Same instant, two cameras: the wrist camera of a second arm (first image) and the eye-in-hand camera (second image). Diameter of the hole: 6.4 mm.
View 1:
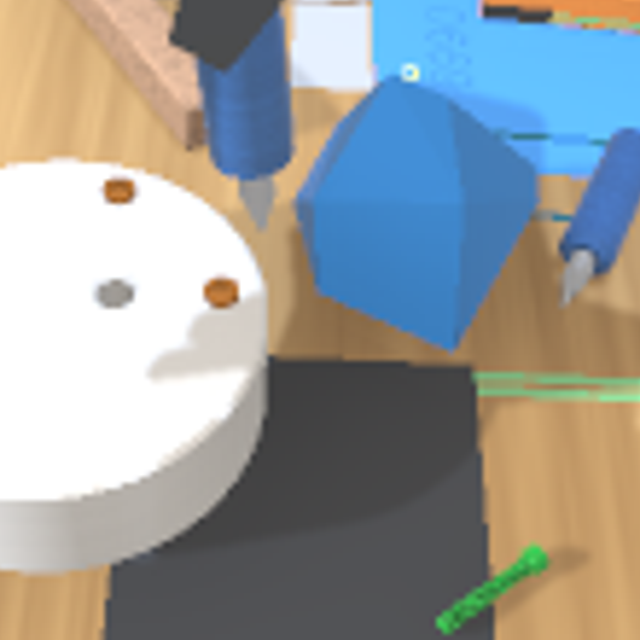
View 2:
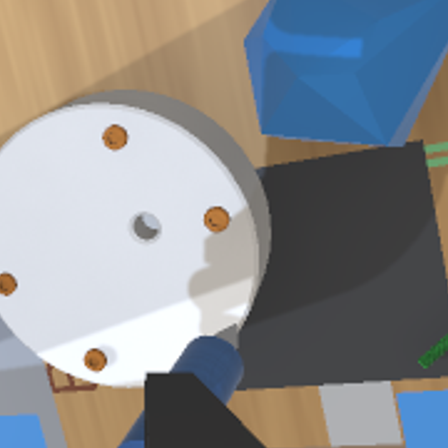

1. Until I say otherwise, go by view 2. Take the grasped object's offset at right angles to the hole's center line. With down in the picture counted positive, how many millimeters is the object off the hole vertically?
8 mm
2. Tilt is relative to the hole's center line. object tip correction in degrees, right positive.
-5.6
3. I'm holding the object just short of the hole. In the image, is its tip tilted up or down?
Up
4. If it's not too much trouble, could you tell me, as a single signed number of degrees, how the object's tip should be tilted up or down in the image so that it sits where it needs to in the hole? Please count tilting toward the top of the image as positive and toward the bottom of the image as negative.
-3.8°
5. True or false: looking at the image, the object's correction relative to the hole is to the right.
False
